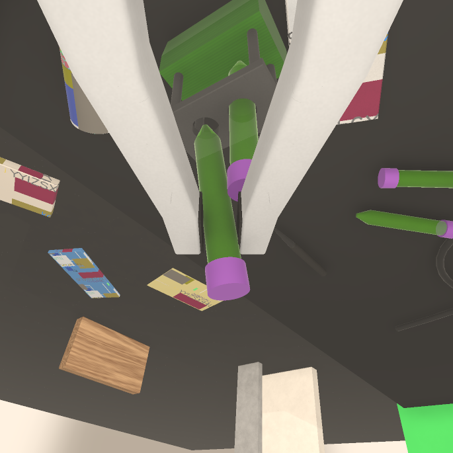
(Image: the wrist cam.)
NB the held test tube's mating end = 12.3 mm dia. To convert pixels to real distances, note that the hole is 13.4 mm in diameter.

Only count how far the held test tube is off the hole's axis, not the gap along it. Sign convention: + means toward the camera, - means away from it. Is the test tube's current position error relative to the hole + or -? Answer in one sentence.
The error is +.
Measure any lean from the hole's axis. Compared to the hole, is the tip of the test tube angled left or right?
Left.
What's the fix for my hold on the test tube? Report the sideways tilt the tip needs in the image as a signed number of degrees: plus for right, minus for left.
6.8°
